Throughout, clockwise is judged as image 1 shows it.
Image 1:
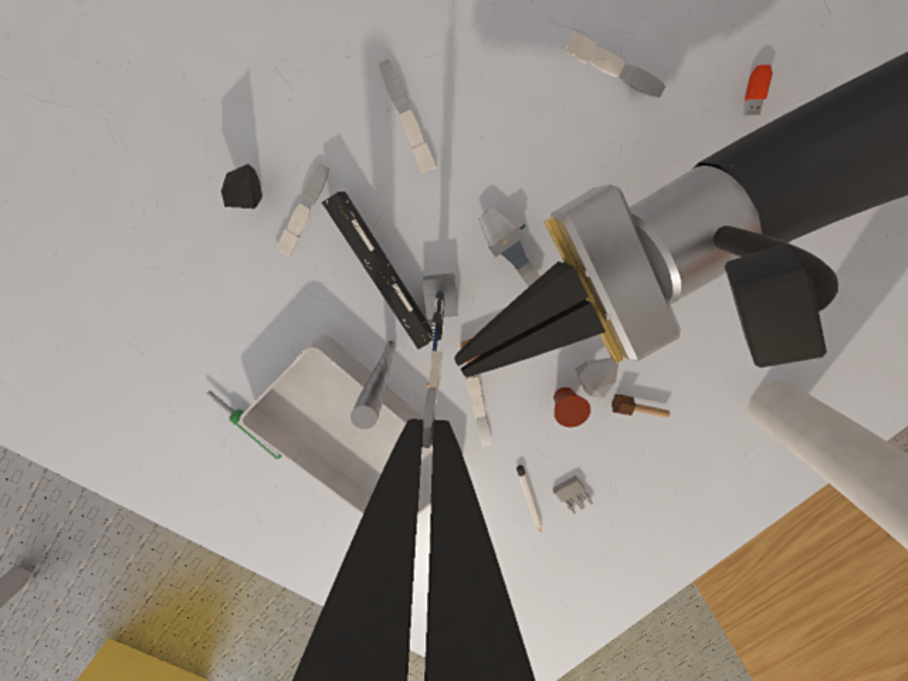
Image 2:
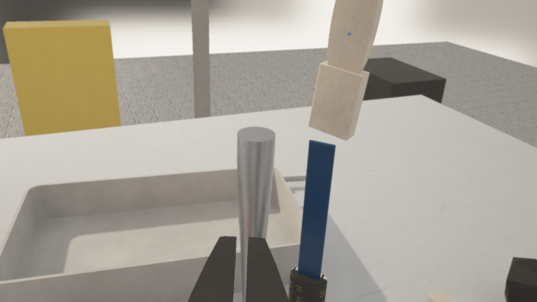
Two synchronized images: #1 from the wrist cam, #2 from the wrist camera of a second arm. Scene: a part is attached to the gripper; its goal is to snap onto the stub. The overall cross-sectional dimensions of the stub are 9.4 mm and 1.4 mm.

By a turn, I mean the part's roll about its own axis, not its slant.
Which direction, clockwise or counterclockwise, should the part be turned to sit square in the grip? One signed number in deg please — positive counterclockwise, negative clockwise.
0
